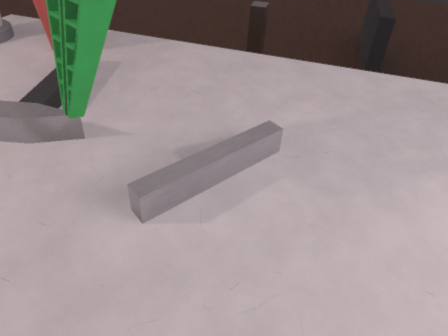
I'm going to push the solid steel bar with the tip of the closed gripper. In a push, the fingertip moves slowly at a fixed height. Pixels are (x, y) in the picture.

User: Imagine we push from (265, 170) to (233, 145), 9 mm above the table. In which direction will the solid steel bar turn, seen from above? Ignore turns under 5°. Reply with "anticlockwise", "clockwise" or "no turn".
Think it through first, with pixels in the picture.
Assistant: In the picture, it goes mostly left.
The center of mass is at (214, 165). Projected to the push's height, it's at (213, 169).
The push's line passes above the center of mass.
Pushing left, above the center of mass, turns it counterclockwise.
Answer: anticlockwise
